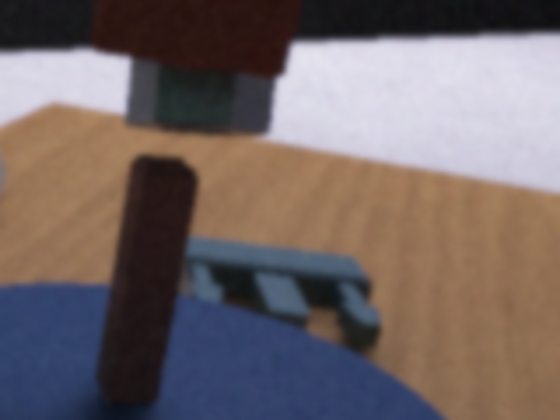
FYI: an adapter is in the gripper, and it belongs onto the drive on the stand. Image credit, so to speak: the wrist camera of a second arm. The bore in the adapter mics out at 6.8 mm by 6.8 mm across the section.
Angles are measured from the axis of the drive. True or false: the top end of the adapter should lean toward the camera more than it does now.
True

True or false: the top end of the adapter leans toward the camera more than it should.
False

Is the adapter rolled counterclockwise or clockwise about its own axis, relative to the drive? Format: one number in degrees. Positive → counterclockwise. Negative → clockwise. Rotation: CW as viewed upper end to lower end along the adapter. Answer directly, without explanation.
-23.2

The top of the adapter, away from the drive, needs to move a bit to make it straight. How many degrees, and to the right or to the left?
4.3° to the right

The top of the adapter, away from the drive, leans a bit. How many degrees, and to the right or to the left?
4.3° to the left

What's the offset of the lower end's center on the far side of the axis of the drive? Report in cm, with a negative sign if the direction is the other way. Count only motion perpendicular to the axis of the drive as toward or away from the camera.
-0.5

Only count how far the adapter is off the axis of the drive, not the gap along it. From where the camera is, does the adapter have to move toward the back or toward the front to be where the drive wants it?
back
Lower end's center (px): (195, 130)
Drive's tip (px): (166, 160)
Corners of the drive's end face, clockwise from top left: (137, 152), (182, 155), (196, 168), (149, 165)
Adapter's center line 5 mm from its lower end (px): (200, 82)
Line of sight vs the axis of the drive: 76.4°
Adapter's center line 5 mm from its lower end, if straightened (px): (204, 83)
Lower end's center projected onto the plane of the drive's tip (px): (187, 174)
